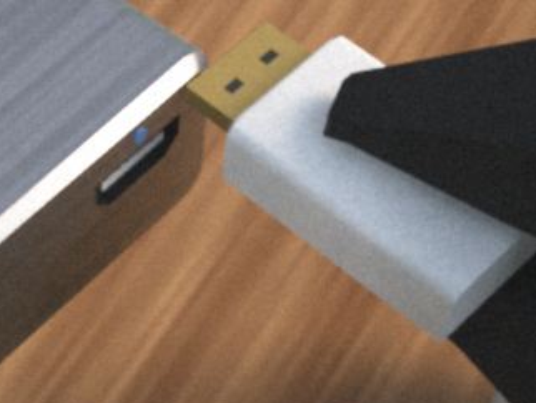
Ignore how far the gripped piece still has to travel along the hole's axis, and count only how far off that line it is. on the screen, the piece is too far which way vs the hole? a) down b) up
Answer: b
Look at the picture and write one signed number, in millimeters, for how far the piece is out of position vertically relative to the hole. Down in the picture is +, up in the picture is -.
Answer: -15.3 mm
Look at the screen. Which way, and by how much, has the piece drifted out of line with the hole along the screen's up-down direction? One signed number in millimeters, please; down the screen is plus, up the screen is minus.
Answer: -15.3 mm
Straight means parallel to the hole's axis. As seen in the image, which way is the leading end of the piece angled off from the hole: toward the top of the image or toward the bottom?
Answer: top
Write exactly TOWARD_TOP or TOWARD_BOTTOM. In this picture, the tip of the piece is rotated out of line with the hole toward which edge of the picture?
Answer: TOWARD_TOP
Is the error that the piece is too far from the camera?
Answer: Yes
